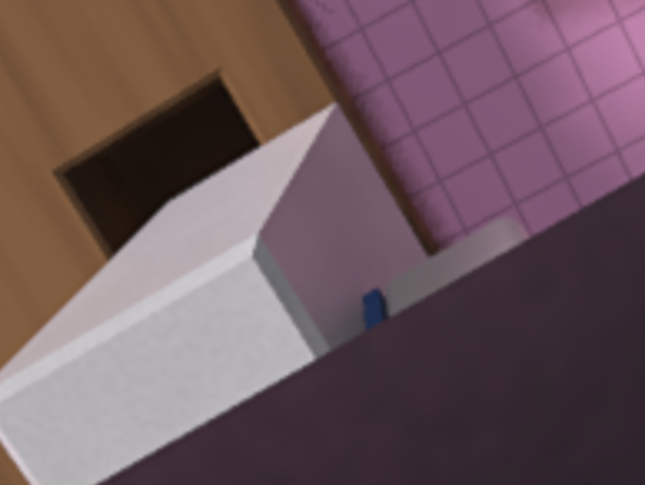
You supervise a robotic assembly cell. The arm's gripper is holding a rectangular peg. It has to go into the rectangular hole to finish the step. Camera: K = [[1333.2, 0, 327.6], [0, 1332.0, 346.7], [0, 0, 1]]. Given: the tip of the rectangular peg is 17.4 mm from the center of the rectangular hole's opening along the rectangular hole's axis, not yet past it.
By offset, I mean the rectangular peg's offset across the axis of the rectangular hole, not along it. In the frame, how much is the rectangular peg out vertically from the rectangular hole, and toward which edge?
2 mm, toward the bottom edge
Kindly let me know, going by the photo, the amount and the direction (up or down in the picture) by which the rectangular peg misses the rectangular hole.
Down, 2 mm
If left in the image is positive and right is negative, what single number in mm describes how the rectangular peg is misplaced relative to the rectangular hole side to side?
-18 mm
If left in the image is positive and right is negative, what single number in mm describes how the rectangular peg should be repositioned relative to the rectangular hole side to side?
+18 mm
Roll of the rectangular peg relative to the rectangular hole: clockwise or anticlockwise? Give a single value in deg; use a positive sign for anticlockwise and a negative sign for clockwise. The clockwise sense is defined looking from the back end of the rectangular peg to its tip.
0
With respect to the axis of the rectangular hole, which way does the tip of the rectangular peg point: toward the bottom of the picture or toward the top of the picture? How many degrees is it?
Up, 5°
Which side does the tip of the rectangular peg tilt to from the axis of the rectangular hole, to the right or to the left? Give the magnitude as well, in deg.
Right, 3°
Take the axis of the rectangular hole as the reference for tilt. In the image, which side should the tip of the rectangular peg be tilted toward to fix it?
Left
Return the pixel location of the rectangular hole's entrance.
(206, 233)
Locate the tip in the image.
(321, 265)
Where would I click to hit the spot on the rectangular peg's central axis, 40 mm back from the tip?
(290, 354)
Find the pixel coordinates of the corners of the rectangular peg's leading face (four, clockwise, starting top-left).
(181, 204), (334, 112), (460, 326), (309, 407)
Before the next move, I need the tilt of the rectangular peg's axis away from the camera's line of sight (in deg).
15°
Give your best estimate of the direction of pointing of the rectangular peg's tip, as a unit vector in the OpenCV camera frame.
[0.08, -0.30, 0.95]
